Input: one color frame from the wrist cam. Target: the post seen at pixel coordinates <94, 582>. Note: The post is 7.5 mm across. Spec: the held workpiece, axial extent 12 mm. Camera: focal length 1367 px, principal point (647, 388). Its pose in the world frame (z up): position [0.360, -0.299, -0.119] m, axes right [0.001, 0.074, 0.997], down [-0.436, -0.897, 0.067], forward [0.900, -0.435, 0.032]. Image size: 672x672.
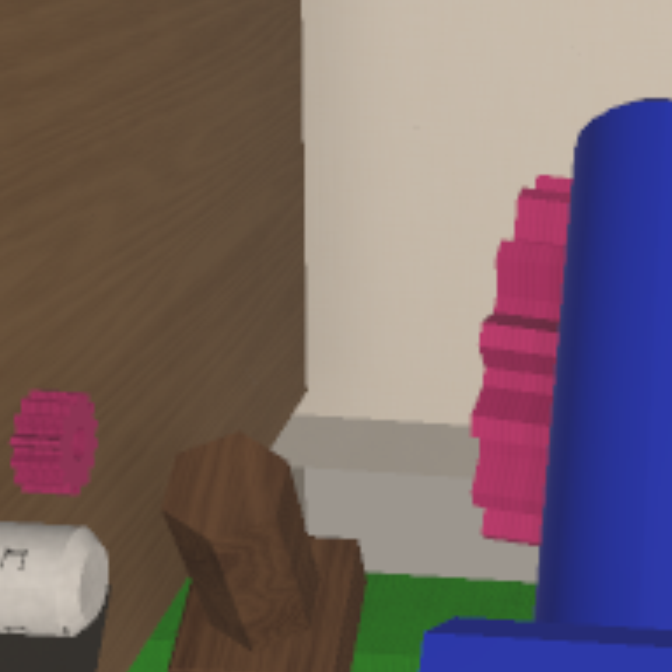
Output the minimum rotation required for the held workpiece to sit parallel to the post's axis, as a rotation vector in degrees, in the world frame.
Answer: [0, 9, 0]
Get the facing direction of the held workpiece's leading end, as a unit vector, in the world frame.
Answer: [0.15, 0.00, -0.99]
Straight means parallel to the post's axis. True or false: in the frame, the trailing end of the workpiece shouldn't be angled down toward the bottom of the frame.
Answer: True
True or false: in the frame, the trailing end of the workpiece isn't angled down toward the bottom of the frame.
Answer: False
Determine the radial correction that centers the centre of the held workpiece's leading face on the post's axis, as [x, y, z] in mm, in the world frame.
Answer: [-9.6, -14.6, 0.0]
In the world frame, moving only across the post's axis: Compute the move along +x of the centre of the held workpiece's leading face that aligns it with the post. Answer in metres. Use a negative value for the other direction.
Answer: -0.010
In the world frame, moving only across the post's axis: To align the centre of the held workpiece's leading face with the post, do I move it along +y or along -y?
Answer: -y
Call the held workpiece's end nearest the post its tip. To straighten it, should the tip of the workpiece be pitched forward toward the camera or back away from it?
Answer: The tip should be pitched forward toward the camera.
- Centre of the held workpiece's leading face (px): (519, 358)
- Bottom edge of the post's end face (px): (90, 621)
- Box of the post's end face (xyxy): [79, 543, 108, 621]
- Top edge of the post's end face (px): (97, 543)
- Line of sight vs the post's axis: 70.5 degrees
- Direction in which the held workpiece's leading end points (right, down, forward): [-0.98, -0.14, 0.11]
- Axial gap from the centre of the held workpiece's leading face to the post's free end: 0.028 m
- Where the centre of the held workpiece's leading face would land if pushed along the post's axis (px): (123, 331)
